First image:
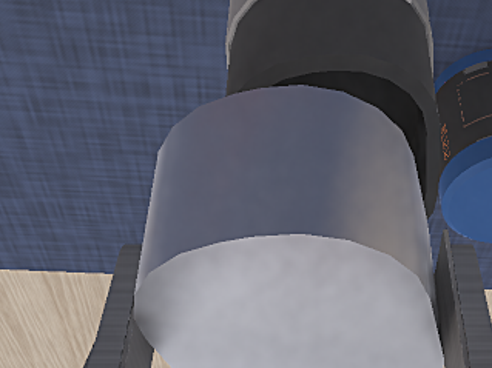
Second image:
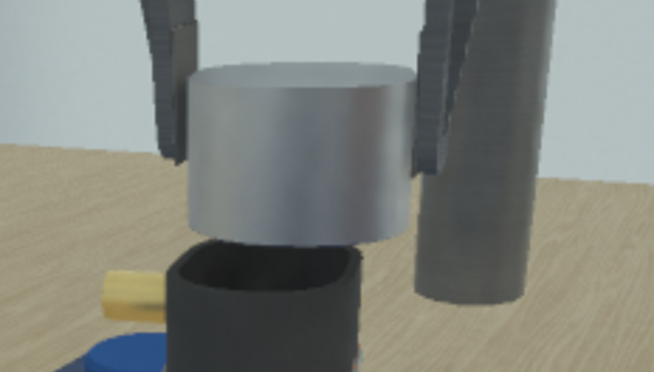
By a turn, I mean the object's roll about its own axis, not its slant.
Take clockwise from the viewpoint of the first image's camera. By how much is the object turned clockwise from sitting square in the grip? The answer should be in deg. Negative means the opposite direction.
-14
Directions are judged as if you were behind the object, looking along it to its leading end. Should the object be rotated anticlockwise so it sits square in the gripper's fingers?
no
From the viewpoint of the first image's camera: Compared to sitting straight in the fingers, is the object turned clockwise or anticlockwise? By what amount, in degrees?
anticlockwise, 14°
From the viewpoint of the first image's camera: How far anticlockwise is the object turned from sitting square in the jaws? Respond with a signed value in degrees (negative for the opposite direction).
14
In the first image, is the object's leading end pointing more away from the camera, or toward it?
away
